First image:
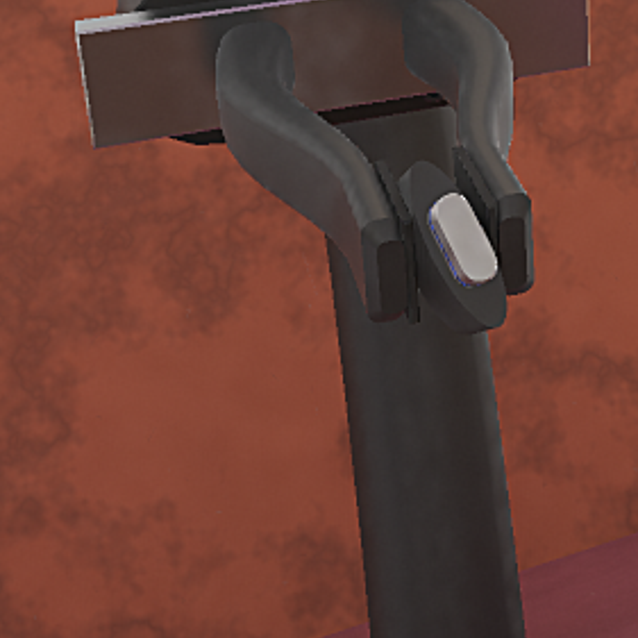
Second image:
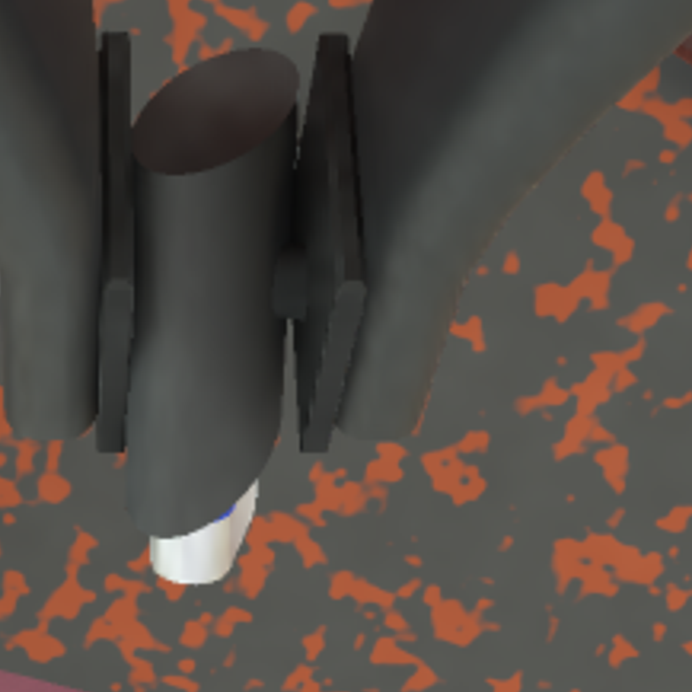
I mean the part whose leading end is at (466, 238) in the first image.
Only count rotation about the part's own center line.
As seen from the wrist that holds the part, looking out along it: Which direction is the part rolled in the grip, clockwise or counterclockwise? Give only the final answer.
clockwise
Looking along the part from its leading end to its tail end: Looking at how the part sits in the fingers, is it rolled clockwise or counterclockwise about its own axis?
counterclockwise
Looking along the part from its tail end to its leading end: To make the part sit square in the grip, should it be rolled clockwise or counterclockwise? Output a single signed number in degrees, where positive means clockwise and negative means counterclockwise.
-16
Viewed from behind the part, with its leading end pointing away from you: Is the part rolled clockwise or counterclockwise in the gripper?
clockwise
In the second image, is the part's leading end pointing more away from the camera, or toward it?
away
